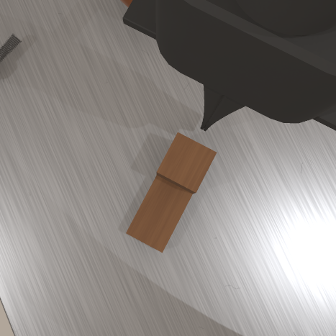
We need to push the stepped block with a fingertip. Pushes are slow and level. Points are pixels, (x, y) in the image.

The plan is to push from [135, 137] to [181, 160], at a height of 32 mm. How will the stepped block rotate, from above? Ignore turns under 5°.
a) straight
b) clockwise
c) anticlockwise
b
